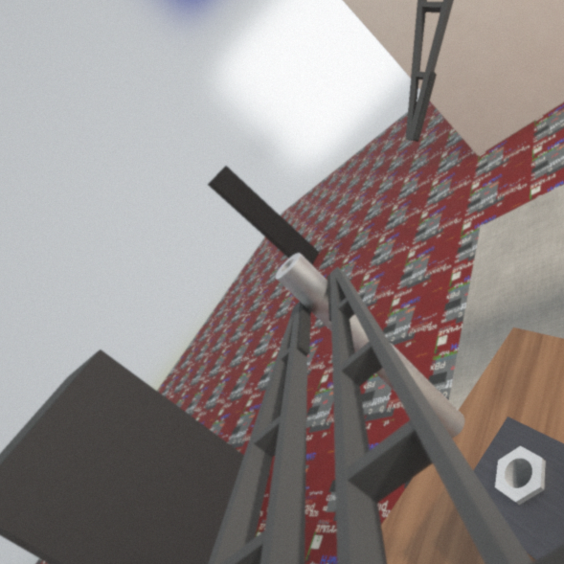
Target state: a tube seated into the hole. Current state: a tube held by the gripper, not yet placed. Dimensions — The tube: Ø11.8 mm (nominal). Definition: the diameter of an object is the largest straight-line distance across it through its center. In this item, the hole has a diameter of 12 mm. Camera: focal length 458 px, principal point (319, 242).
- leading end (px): (451, 425)
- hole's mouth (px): (518, 472)
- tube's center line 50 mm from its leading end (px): (368, 343)
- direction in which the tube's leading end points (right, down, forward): [0.68, 0.69, 0.25]
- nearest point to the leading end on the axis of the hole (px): (470, 429)
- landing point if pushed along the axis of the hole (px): (498, 466)
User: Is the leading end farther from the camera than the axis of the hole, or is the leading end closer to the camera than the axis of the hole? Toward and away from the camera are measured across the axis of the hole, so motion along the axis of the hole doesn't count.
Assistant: farther
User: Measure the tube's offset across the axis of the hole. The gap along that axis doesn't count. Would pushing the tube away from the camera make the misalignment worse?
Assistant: Yes
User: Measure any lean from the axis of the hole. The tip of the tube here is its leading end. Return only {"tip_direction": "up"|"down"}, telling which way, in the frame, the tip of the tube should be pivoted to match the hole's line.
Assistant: {"tip_direction": "up"}
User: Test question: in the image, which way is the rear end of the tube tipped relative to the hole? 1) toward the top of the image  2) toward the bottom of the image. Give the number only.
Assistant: 1
